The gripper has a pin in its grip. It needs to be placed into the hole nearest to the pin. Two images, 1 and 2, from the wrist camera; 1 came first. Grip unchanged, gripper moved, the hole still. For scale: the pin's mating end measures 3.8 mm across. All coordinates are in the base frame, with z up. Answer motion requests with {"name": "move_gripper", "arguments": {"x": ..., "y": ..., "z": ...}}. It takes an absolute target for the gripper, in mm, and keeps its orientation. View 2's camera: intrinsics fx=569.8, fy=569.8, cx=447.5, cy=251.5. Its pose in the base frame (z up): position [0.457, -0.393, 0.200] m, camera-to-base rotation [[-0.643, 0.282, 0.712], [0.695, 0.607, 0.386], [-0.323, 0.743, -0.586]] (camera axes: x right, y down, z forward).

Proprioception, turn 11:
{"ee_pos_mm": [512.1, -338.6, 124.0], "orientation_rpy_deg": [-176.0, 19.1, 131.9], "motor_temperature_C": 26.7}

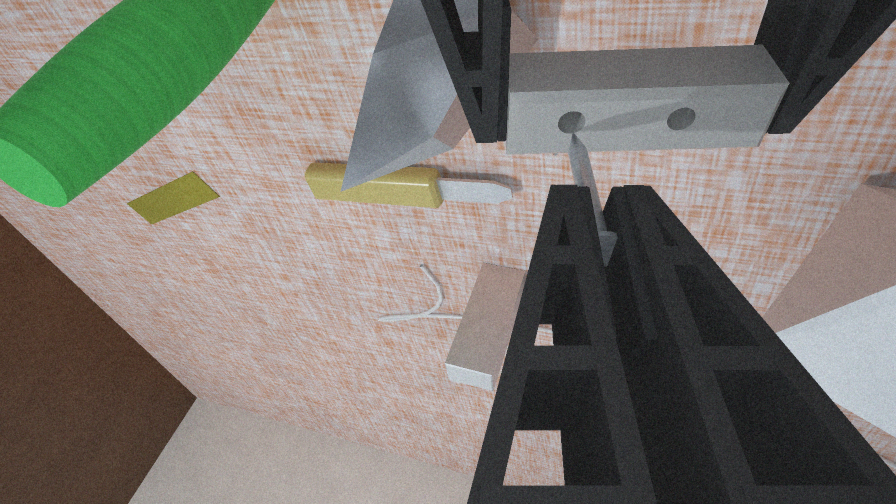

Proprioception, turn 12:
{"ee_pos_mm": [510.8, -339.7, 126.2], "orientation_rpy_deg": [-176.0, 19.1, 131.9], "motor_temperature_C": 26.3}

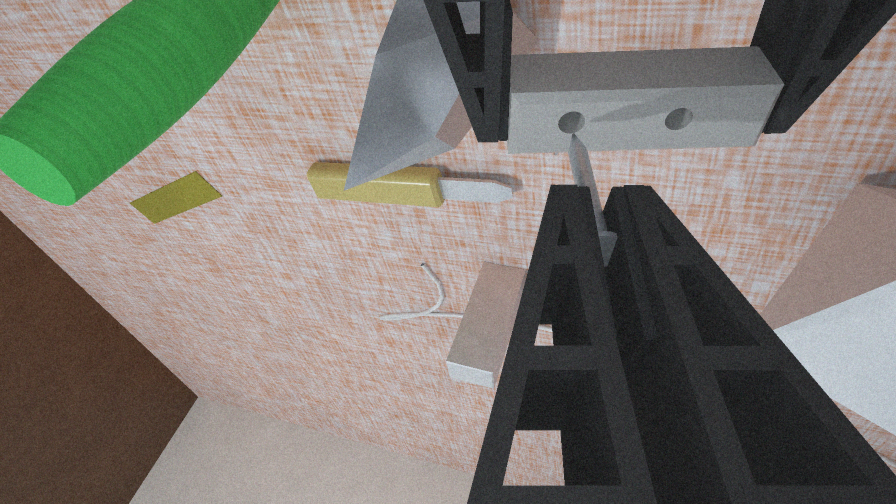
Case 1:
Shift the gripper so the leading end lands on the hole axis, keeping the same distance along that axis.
{"name": "move_gripper", "arguments": {"x": 510.4, "y": -340.1, "z": 126.2}}
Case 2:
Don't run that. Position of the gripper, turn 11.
[512.1, -338.6, 124.0]
